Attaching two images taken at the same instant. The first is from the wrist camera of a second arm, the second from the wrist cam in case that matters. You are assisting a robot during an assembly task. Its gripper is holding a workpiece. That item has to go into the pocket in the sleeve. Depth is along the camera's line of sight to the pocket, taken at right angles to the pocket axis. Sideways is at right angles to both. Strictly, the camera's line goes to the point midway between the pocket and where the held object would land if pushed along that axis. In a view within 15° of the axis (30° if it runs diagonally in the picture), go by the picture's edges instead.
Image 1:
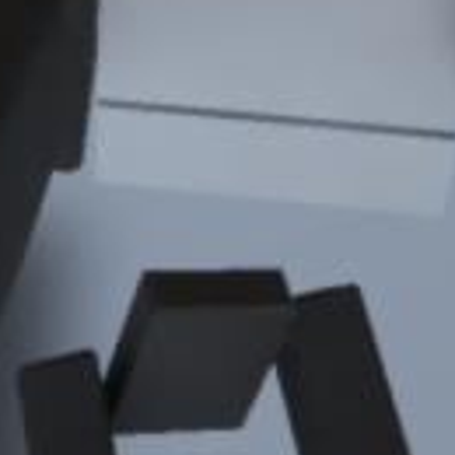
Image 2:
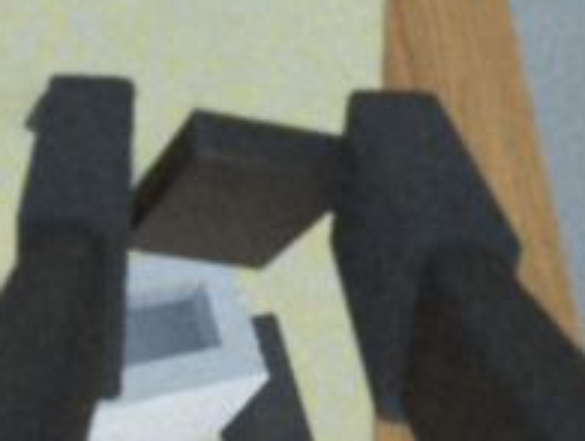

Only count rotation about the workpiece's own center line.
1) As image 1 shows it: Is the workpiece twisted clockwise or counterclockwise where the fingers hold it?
clockwise
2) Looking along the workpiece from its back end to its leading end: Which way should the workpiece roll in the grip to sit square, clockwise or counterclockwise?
clockwise
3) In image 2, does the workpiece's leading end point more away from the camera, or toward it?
away
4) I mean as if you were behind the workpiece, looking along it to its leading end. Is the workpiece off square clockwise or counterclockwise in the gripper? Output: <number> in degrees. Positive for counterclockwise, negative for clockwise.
2.3
